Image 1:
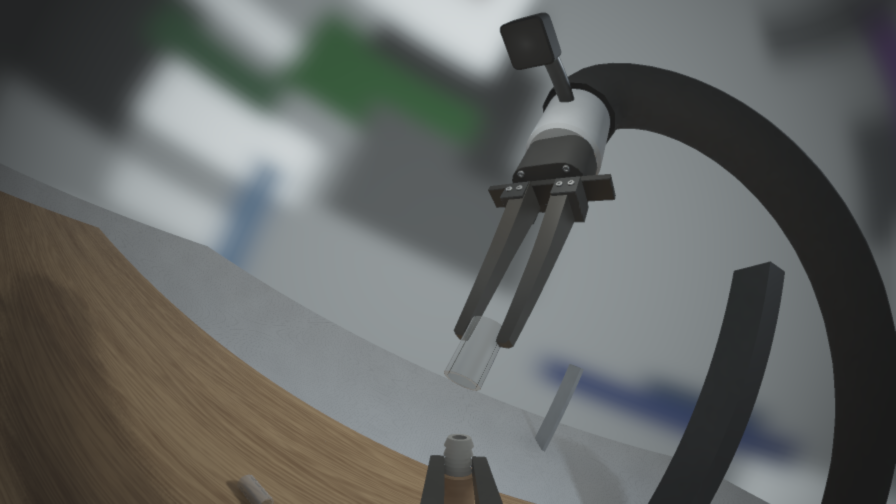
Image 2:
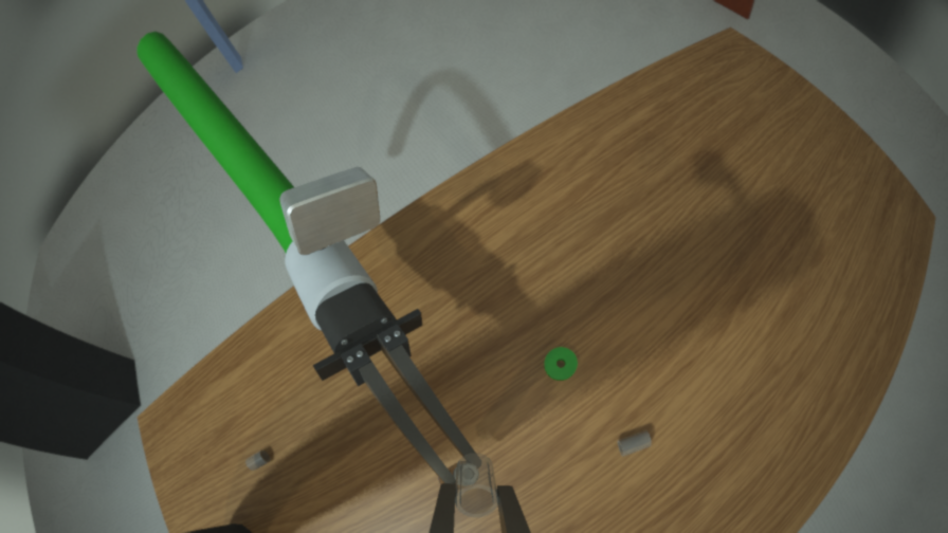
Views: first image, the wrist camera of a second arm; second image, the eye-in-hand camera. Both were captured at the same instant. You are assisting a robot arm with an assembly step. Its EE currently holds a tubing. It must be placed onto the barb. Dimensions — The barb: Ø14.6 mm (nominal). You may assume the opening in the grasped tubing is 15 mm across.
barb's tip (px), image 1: (459, 437)
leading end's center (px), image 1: (461, 381)
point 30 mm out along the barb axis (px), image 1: (462, 378)
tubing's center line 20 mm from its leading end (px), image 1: (479, 346)
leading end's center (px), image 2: (474, 468)
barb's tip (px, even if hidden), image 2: (468, 473)
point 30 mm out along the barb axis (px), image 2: (476, 471)
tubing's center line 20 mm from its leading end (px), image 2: (476, 488)
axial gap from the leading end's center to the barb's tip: 29 mm
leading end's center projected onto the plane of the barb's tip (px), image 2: (467, 470)
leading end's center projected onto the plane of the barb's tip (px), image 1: (458, 438)

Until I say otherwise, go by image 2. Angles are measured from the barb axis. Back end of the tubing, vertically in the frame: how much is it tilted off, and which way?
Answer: 33°, down

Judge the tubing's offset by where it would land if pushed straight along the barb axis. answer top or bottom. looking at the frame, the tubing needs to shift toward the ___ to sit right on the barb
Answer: bottom

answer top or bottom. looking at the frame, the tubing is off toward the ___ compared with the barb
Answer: top

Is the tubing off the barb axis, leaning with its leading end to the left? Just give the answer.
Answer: no

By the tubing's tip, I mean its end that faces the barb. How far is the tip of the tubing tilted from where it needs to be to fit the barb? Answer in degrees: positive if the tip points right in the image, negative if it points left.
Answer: +6°

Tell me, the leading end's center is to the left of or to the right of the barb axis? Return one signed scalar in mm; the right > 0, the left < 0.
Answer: -1

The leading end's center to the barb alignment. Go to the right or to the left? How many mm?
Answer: 1 mm right

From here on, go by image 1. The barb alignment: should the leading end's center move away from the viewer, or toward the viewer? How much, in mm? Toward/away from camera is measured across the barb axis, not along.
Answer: 2 mm away

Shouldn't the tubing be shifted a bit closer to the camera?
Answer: No
